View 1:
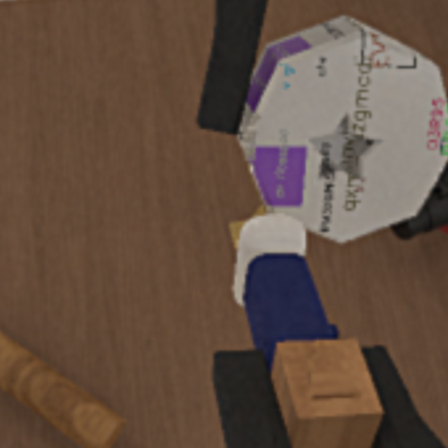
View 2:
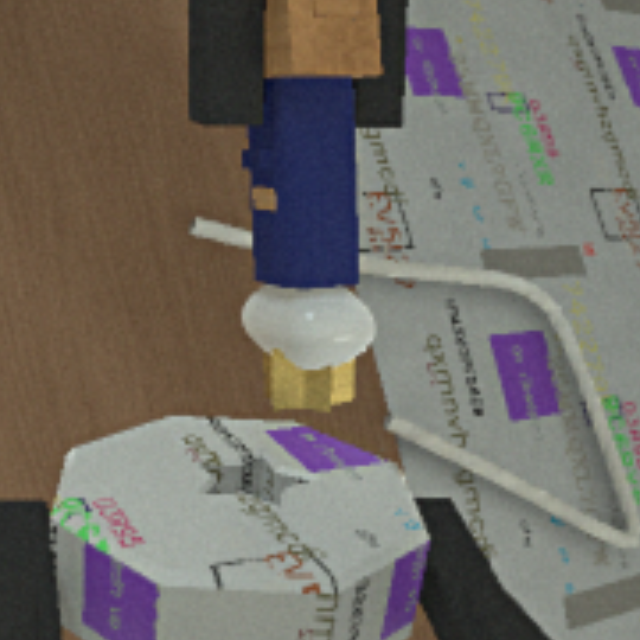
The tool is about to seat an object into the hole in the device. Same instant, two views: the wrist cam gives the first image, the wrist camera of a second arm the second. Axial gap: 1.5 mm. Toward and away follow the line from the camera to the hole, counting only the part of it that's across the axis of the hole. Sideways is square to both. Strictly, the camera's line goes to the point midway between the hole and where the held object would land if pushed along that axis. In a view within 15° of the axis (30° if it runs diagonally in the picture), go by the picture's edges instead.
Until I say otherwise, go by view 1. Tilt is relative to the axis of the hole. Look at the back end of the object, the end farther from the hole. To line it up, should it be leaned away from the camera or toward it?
Toward it

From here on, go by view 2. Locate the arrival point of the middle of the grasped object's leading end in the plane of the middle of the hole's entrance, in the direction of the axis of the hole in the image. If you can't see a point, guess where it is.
(306, 410)

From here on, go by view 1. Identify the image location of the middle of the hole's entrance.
(342, 152)

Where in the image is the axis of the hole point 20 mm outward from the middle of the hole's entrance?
(369, 188)

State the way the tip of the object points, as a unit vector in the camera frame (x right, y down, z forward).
[-0.03, -0.67, 0.74]

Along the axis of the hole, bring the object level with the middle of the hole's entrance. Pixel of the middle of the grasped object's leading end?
(257, 227)

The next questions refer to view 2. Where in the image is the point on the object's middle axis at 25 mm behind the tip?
(305, 241)

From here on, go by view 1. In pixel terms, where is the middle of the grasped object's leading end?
(258, 230)

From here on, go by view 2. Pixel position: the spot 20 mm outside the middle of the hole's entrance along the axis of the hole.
(263, 334)

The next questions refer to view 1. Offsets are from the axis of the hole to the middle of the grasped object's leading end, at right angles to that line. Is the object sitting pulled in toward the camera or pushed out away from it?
Pushed out away from the camera, 6.2 mm.

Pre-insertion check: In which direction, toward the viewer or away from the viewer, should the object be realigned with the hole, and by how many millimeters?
Toward the viewer, 6.2 mm

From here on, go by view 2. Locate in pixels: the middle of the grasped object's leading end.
(307, 401)

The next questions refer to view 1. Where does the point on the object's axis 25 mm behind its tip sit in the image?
(280, 301)

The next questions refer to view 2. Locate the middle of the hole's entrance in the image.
(252, 475)
